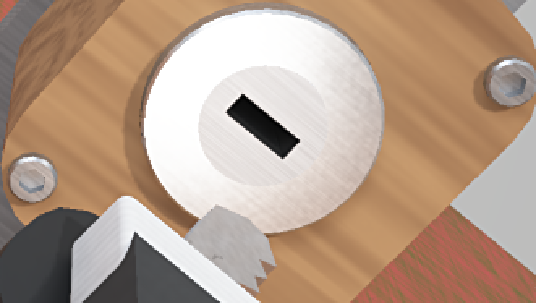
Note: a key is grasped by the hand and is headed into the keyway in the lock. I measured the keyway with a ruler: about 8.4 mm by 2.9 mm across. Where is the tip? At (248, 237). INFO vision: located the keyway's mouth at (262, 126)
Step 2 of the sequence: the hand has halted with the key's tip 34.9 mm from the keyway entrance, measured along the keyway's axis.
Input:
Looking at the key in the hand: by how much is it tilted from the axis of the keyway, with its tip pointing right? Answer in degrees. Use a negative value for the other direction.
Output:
16
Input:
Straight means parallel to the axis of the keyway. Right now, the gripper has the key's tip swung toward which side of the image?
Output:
Right
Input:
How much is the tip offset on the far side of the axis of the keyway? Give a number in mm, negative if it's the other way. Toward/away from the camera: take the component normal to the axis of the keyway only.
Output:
-4.9
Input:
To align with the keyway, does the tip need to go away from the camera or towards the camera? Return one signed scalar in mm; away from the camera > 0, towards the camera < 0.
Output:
4.9
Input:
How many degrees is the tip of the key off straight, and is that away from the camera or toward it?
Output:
11°, away from the camera
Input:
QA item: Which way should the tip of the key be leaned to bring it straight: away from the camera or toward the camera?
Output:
The tip should be leaned 11° toward the camera.
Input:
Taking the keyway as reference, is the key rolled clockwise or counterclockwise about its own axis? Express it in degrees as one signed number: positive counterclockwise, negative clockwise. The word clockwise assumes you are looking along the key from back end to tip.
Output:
-1
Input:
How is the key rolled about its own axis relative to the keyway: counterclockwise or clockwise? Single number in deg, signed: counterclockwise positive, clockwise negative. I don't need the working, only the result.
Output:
-1
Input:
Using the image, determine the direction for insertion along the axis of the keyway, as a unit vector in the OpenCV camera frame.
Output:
[0.02, -0.32, 0.95]
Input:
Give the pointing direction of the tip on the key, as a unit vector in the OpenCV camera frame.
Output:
[0.34, -0.19, 0.92]
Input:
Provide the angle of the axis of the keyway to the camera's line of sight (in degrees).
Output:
23°
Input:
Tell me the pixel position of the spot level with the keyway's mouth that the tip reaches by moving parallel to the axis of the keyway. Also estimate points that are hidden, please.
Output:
(218, 93)
